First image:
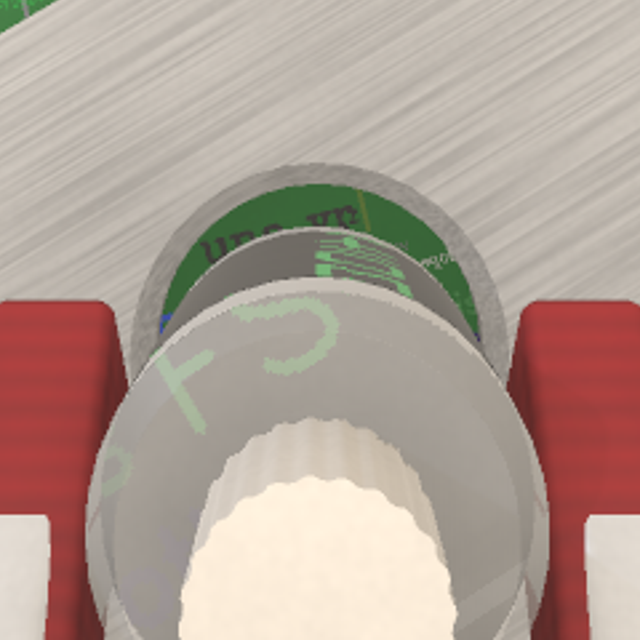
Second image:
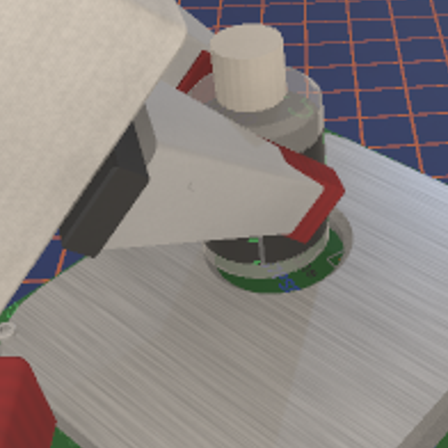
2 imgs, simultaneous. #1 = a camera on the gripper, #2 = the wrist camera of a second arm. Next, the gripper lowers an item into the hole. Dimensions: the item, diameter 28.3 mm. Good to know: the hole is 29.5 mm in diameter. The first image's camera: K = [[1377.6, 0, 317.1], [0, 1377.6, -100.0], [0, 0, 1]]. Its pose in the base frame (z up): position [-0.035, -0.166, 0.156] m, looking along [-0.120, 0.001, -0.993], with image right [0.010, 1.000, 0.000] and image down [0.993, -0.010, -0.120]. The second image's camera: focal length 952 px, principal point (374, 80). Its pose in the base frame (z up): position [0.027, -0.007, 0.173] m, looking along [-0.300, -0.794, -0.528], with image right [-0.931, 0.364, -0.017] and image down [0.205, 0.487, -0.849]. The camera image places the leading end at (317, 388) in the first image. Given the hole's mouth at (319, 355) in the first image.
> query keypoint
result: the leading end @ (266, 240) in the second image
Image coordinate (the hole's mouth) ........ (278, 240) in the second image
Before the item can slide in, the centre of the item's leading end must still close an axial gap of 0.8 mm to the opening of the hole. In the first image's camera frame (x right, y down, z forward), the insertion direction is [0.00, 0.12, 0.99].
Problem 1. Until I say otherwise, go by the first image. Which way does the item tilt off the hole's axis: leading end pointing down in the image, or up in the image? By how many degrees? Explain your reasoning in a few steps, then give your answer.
Leading end at (317, 388)
50 mm back along its center line: (317, 614)
If it were straight, that would be at (317, 614)
The difference has a component of 0.0 px up in the image
At about 20.5 px/mm, that's 0.0 / 20.5 = 0.0 mm
Its tail end leans asin(0.0 / 50) = 0° that way
=> 0°

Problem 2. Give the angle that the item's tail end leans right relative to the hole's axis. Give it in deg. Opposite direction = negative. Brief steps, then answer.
Leading end at (317, 388)
50 mm back along its center line: (317, 614)
If it were straight, that would be at (317, 614)
The difference has a component of 0.0 px left
At about 19.43 px/mm, that's 0.0 / 19.43 = 0.0 mm
Its tail end leans asin(0.0 / 50) = 0° that way
=> 0

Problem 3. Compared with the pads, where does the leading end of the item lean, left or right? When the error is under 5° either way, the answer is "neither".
neither

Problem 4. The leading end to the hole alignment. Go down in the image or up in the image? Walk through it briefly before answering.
Leading end at (317, 388), hole at (319, 355)
Gap along the axis ≈ 0.8 mm
Pushed straight in, it lands at (317, 386)
Its miss has a component of 31.3 px down in the image
Scale that way ≈ 11.72 px/mm
Offset = 31.3 / 11.72 = 2.7 mm
=> Up
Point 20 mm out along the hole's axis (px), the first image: (319, 411)
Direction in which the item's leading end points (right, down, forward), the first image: [0.00, 0.12, 0.99]
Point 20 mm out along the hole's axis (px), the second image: (271, 168)
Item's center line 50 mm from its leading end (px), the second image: (246, 45)
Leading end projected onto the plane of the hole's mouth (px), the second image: (266, 242)

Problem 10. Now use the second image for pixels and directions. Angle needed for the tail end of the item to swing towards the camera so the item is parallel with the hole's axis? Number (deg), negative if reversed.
0
